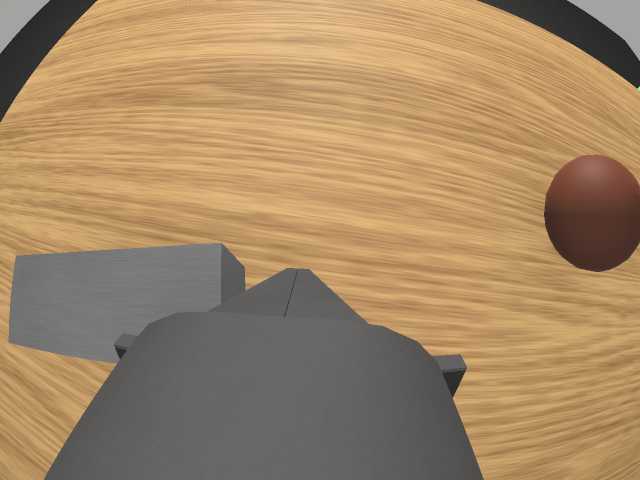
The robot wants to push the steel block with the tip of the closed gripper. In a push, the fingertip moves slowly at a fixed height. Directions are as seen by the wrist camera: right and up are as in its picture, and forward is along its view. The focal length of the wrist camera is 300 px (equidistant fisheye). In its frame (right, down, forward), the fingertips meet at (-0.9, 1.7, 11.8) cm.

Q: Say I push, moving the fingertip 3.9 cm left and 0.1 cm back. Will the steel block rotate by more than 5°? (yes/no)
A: no

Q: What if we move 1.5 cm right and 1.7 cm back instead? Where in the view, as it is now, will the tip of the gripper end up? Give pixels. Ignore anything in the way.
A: (337, 289)

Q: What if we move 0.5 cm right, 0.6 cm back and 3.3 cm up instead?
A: (311, 196)

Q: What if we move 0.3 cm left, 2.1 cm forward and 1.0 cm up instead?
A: (295, 254)
